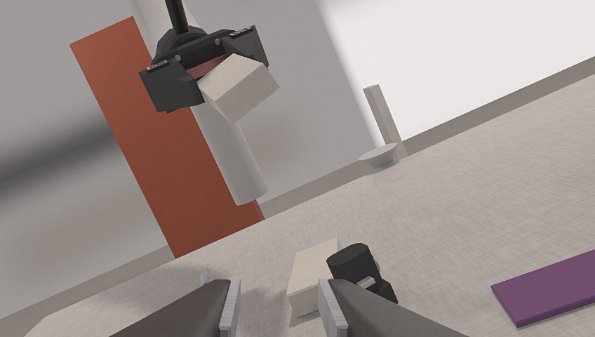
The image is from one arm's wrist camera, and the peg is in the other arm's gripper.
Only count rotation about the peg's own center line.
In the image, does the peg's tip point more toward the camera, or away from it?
Toward
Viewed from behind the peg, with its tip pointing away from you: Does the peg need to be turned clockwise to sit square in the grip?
No
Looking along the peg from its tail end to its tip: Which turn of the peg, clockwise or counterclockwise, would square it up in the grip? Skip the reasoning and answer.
Counterclockwise
